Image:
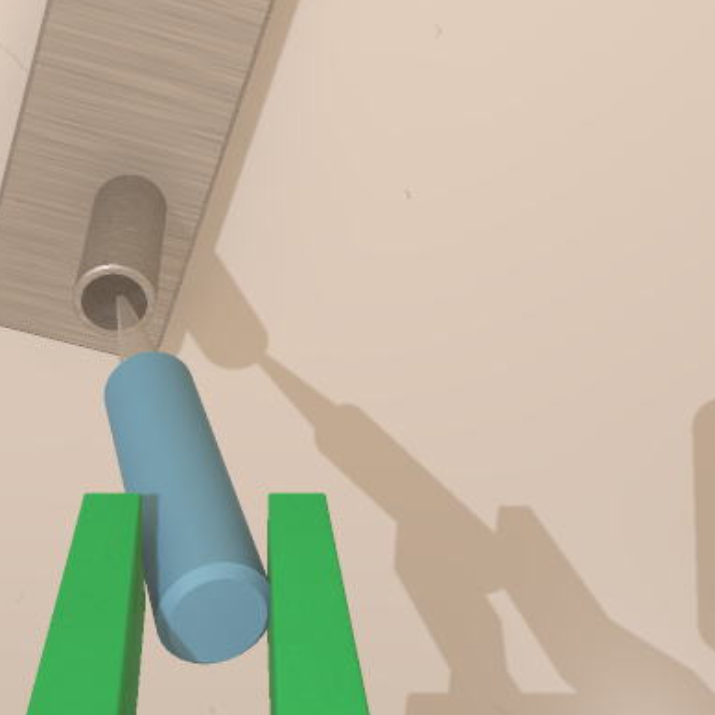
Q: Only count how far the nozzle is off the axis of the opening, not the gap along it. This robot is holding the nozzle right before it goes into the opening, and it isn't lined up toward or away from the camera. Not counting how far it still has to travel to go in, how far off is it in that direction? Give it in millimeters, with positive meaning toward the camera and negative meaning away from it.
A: +1.0 mm
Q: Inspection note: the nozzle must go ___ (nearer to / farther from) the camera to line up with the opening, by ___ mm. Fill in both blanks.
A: Farther from, 1.0 mm
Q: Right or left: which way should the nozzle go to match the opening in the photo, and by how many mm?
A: Left, 1.0 mm
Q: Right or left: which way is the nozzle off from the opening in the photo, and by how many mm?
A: Right, 1.0 mm
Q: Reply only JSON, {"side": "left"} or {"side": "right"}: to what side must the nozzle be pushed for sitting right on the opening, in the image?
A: {"side": "left"}
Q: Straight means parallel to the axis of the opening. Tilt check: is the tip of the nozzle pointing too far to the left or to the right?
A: left
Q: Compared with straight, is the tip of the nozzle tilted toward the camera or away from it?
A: The tip is tilted 8° away from the camera.
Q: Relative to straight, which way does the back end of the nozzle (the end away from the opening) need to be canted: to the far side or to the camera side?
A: Far side
